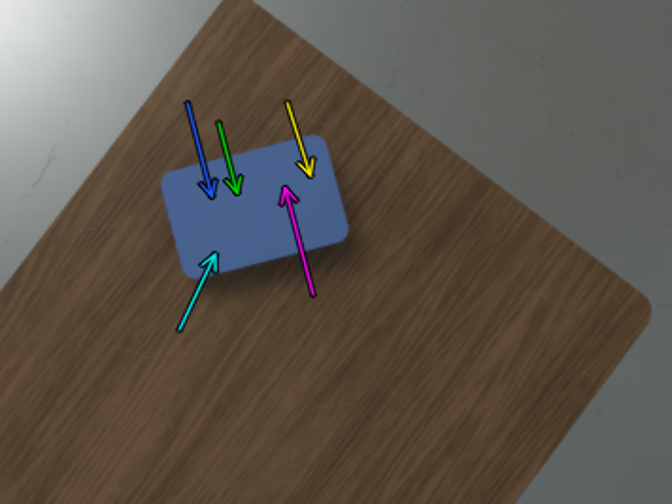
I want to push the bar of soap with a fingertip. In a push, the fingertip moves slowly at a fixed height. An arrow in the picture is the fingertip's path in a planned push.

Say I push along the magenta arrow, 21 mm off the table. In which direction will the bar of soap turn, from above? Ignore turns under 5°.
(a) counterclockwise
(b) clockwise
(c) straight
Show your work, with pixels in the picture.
The push goes from [313, 295] to [285, 187].
In the picture, it goes mostly up.
The center of mass is at [251, 206].
The push's line passes right of the center of mass.
Pushing up, right of the center of mass, turns it counterclockwise.
Answer: a
